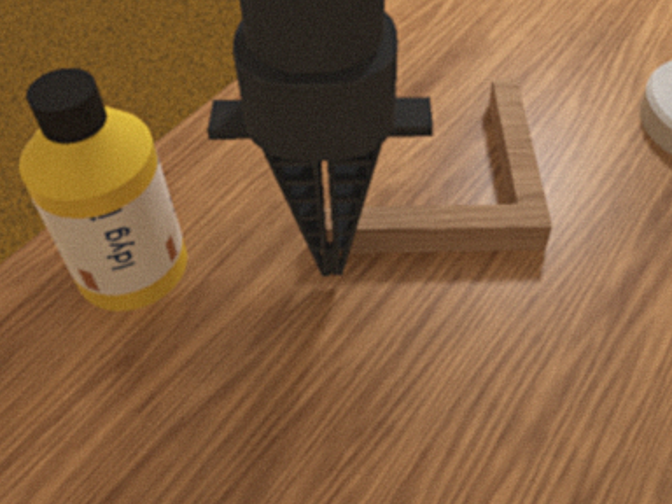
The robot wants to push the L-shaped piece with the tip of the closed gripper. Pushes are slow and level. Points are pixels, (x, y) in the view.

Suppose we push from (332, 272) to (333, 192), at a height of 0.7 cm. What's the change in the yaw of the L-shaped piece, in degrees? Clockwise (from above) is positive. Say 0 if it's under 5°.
22

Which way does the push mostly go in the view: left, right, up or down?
up
